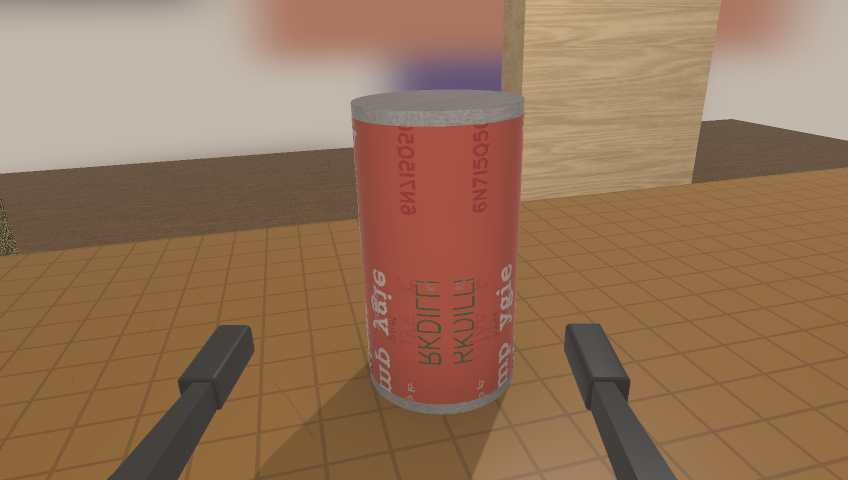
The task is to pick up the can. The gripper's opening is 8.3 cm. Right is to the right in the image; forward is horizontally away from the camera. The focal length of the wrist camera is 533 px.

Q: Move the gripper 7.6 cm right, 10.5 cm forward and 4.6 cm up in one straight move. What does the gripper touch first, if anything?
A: The can

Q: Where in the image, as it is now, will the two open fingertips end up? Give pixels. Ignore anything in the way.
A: [493, 106] and [693, 102]

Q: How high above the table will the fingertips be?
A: 11.6 cm
